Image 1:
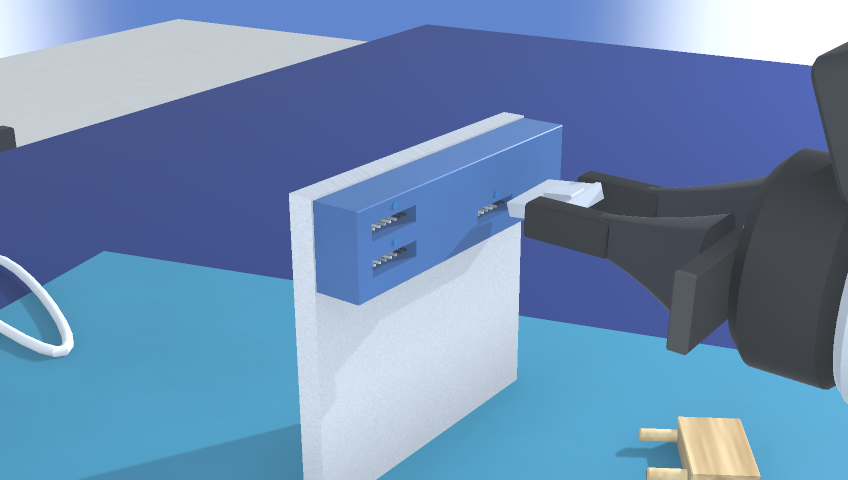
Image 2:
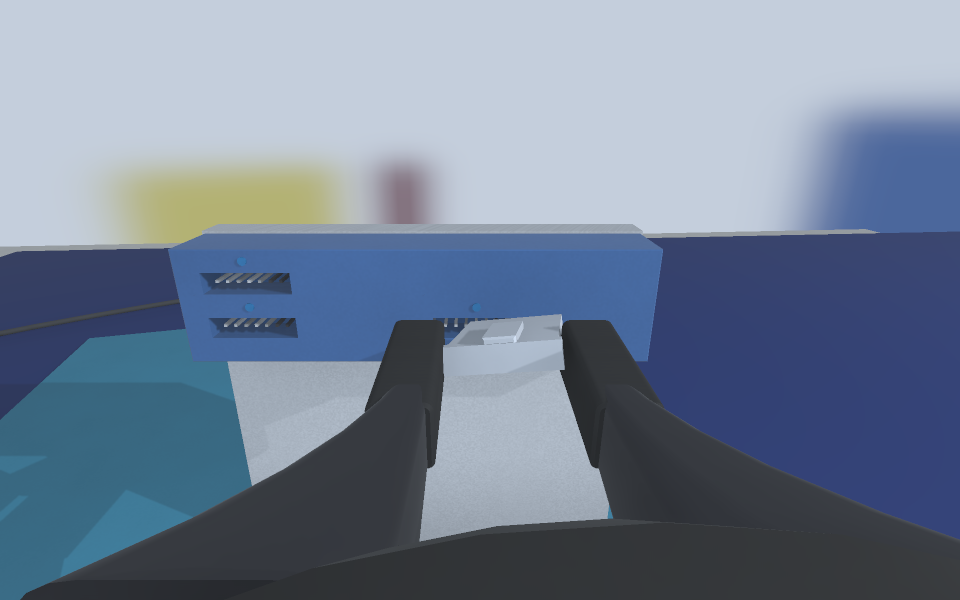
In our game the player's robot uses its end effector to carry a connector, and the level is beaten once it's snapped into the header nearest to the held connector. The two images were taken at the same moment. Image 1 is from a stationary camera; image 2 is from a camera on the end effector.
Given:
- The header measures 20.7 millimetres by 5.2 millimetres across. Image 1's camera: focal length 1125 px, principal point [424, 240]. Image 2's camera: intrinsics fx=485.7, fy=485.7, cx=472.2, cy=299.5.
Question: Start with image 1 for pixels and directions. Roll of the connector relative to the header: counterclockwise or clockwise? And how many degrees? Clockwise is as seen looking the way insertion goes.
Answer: 9 deg counterclockwise
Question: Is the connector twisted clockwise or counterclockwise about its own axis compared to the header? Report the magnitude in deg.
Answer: 9 deg counterclockwise
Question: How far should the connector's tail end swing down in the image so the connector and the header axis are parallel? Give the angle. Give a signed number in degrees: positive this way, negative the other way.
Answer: 4
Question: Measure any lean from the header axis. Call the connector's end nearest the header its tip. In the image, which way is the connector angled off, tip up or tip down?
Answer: Tip down
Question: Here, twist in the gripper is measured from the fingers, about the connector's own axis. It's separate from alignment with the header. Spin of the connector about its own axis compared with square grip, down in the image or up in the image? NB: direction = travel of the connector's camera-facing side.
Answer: down
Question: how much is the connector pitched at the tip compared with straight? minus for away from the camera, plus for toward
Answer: -15°
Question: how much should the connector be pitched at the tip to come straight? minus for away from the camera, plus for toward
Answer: +15°
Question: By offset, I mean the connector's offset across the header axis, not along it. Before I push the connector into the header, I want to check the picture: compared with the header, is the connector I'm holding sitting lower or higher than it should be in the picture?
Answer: higher
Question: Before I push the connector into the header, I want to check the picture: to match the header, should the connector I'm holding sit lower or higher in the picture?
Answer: lower
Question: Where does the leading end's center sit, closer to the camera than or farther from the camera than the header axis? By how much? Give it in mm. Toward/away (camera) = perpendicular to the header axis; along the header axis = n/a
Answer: 7.0 mm farther
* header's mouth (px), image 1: [495, 209]
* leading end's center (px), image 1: [528, 197]
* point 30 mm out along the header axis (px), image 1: [575, 228]
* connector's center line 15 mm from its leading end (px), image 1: [562, 201]
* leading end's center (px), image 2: [516, 328]
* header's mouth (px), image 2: [476, 328]
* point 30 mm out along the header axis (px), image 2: [477, 394]
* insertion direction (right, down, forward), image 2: [0.00, -0.35, 0.94]
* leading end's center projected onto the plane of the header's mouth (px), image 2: [513, 316]
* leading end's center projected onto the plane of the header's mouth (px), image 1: [510, 193]
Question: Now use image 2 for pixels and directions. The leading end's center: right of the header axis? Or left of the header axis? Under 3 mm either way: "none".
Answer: right
